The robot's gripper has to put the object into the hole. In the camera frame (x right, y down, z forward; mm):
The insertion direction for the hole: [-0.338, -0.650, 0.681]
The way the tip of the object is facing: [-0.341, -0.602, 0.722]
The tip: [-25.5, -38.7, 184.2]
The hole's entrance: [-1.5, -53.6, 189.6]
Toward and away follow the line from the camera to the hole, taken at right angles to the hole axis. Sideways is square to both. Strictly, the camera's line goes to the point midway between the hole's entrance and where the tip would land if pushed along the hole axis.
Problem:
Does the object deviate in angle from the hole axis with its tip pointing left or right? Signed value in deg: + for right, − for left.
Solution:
-2
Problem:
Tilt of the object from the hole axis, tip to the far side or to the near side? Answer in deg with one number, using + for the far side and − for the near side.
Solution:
3
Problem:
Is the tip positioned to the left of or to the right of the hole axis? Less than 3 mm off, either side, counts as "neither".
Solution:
left
